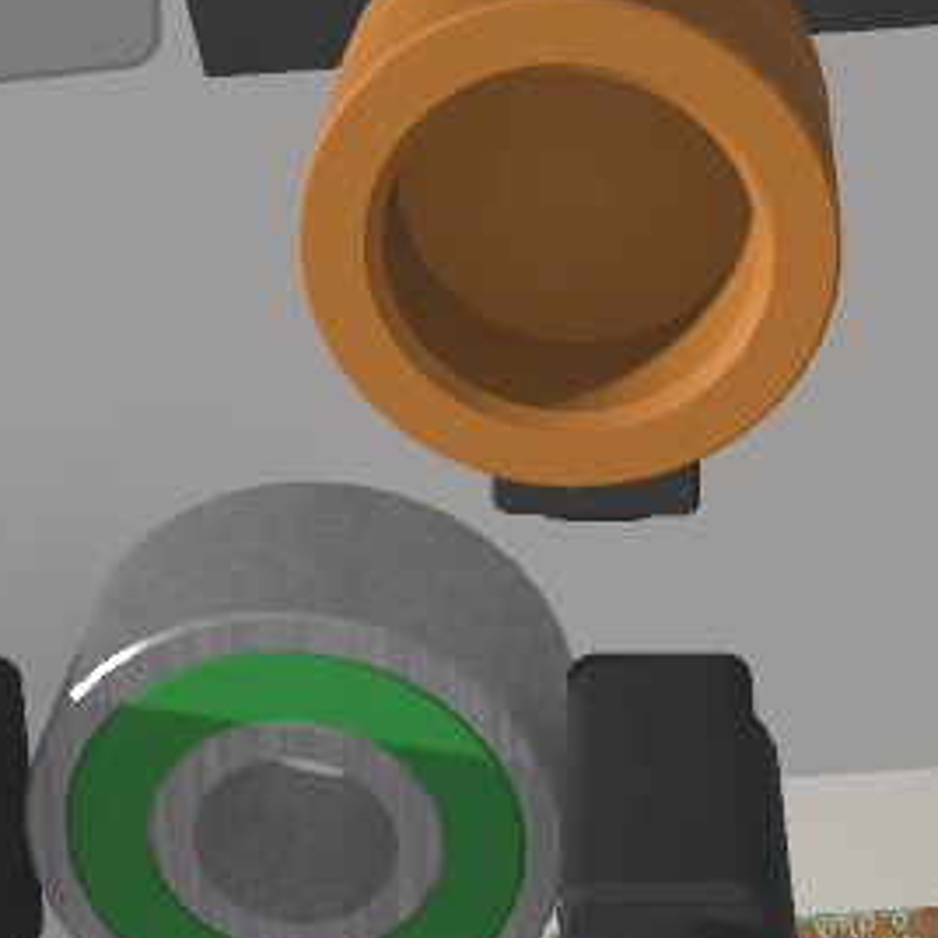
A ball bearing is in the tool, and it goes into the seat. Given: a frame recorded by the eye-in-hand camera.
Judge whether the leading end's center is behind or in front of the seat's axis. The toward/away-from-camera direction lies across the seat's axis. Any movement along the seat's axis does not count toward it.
behind
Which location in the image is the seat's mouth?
(568, 254)
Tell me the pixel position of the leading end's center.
(328, 697)
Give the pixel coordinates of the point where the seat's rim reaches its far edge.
(539, 416)
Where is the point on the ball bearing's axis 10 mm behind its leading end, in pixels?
(301, 816)
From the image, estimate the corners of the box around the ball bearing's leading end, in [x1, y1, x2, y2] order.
[77, 483, 576, 894]
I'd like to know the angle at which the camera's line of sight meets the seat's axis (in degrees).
26°
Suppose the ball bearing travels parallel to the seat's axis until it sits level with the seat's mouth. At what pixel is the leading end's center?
(425, 262)
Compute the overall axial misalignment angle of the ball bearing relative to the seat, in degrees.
0°
